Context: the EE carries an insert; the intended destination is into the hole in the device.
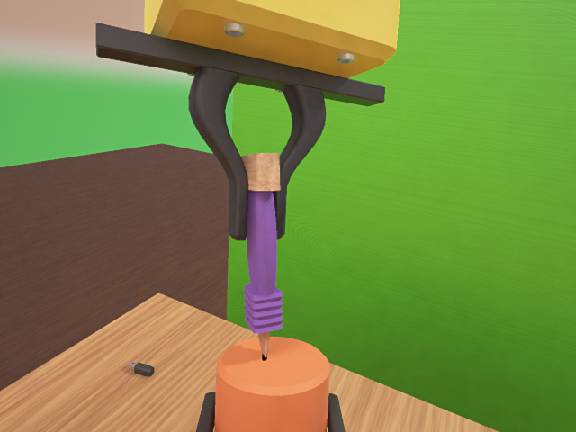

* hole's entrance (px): (264, 354)
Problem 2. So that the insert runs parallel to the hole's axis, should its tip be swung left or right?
left
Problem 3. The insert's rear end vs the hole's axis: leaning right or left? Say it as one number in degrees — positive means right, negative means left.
-4
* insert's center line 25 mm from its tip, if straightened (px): (267, 282)
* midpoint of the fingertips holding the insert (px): (256, 238)
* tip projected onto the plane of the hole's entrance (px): (264, 354)
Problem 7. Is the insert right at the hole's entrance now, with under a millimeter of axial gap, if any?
yes
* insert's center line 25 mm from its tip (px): (262, 283)
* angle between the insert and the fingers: 4 degrees
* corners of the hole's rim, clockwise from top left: (262, 348), (267, 348), (267, 360), (261, 360)
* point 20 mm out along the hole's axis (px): (267, 297)
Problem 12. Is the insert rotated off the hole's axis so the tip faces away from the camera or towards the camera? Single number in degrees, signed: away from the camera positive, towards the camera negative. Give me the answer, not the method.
2
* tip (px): (264, 353)
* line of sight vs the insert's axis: 62 degrees
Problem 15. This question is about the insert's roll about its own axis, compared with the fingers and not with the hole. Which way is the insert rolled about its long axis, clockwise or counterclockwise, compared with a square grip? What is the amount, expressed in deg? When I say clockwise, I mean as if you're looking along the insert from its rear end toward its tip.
6 degrees clockwise
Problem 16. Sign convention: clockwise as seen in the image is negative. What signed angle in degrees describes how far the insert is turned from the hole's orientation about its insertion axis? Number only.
19
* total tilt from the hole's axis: 4 degrees
